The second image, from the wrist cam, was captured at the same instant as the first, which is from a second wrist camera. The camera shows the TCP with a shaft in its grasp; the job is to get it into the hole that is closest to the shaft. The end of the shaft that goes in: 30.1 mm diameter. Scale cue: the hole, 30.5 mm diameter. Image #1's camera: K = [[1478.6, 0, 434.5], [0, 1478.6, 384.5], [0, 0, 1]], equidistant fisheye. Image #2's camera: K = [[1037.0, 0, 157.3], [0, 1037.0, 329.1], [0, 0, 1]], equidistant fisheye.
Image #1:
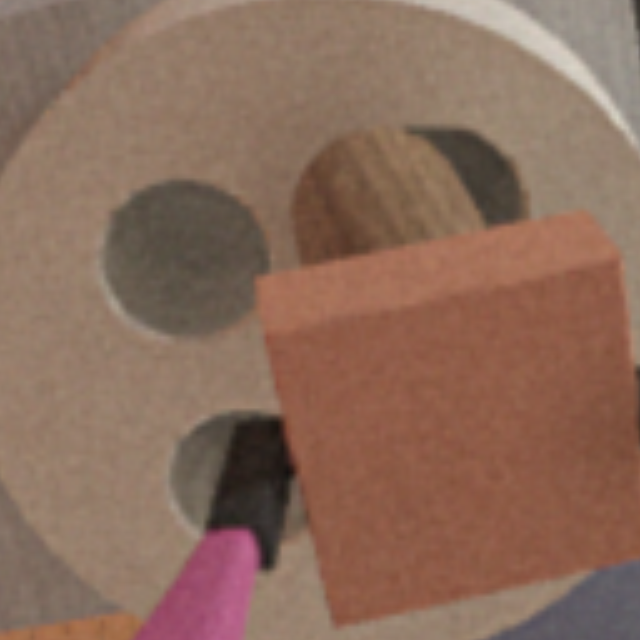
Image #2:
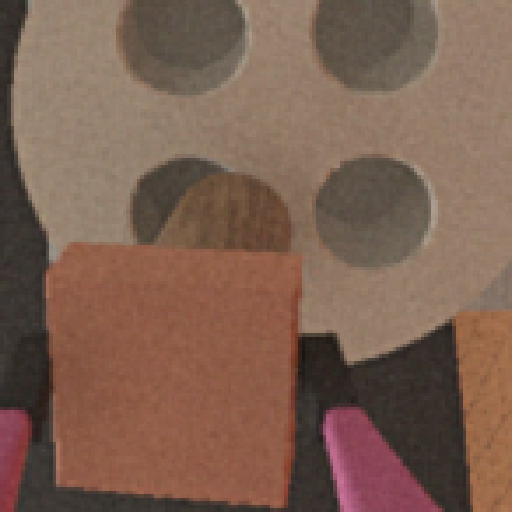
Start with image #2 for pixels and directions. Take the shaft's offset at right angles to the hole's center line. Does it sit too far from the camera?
Yes.

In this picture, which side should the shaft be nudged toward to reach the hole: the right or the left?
It should be nudged toward the left.

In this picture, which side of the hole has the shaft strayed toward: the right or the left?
It has strayed toward the right.

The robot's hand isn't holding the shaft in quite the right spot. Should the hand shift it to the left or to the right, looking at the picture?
It should shift it to the left.

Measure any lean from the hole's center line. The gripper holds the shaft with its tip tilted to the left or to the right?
The tip is tilted to the right.

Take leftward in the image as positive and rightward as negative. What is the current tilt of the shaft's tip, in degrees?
-7°
